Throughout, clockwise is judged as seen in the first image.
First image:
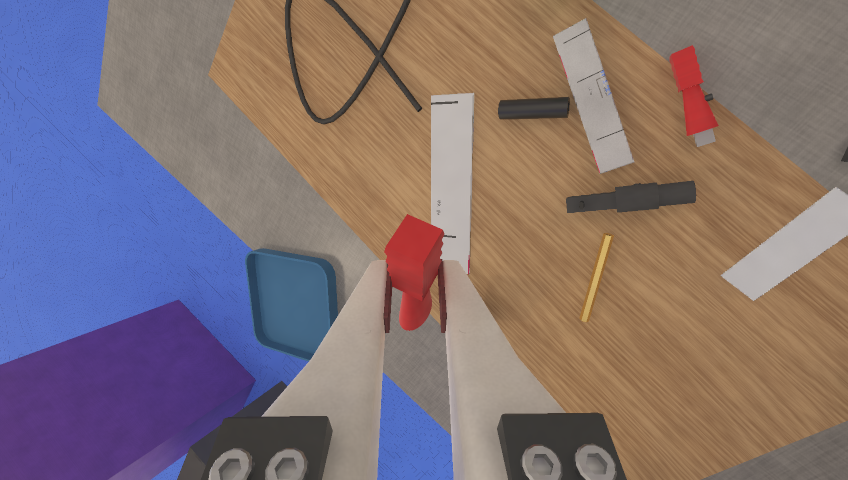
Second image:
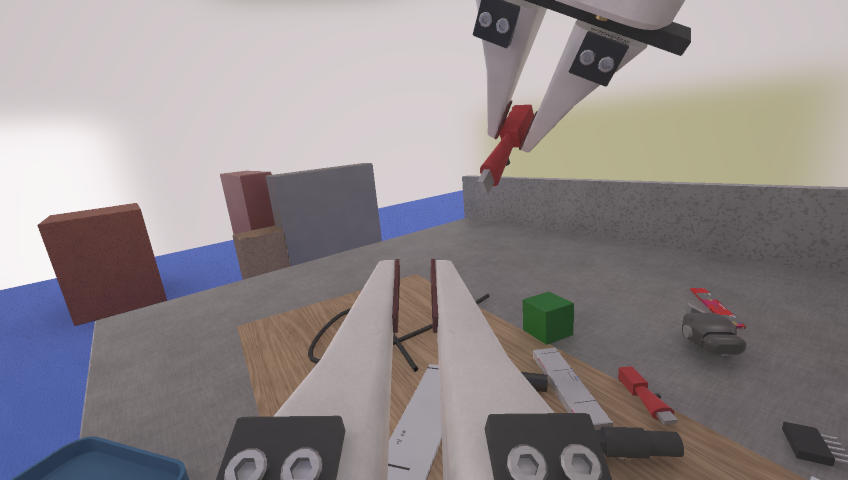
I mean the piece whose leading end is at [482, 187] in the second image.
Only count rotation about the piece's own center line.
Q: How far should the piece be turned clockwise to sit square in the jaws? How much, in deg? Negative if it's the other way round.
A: -28
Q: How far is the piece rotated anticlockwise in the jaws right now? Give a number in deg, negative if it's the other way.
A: -28
